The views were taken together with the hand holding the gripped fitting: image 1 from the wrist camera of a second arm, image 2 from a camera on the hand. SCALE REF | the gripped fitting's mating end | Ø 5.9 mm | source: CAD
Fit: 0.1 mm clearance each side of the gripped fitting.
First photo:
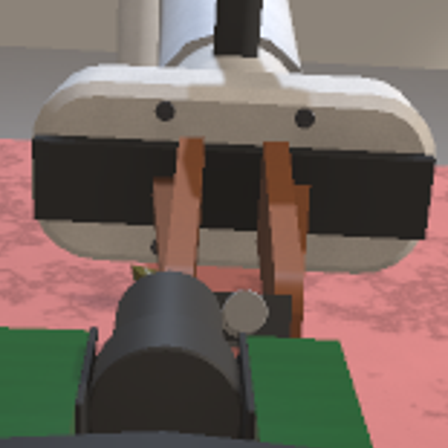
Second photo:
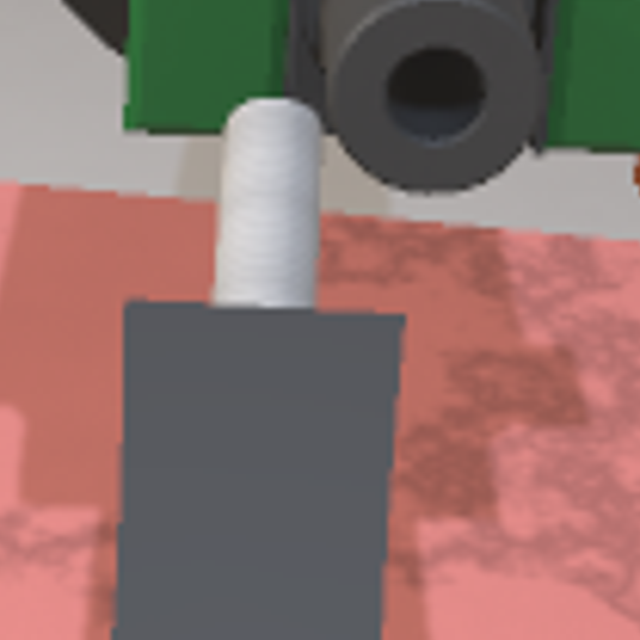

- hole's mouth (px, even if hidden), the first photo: (168, 318)
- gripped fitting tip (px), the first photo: (245, 311)
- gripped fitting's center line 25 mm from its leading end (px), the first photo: (236, 320)
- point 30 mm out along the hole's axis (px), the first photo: (172, 235)
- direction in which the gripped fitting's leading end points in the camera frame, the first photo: [0.00, -0.14, -0.99]
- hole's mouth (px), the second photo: (436, 96)
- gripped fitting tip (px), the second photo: (274, 126)
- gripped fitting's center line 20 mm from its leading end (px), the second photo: (257, 433)
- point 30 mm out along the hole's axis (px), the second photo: (487, 348)
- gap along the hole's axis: 4 mm
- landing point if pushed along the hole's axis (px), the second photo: (273, 98)
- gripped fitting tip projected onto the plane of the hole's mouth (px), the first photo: (247, 325)
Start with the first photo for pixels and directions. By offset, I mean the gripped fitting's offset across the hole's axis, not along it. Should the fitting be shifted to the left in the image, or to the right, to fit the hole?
It should be shifted to the left.
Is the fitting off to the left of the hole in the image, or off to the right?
It's off to the right.
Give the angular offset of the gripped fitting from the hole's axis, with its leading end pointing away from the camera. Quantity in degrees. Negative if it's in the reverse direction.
-29
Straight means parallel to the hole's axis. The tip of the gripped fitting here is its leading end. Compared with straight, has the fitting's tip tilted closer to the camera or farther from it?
Closer to the camera.
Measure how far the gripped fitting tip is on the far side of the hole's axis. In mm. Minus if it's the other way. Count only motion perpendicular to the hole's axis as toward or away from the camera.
1
